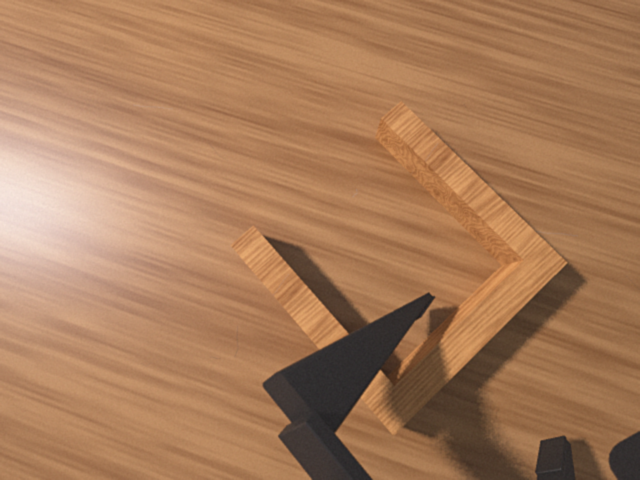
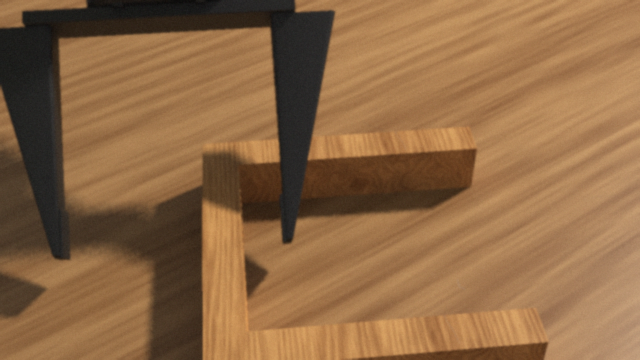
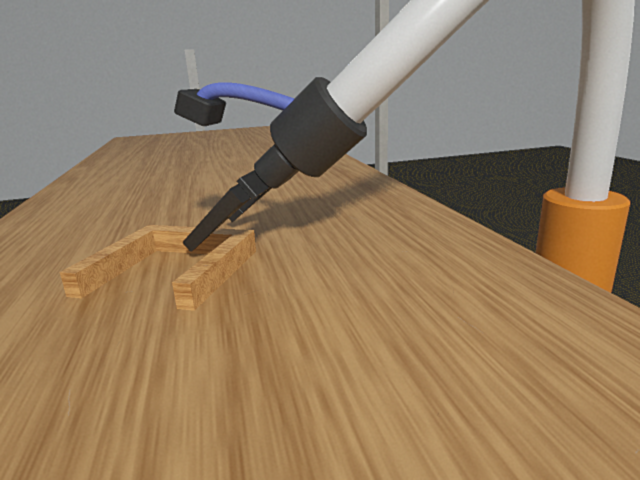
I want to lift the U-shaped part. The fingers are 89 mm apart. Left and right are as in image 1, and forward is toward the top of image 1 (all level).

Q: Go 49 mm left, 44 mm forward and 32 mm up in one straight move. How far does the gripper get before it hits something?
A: All the way
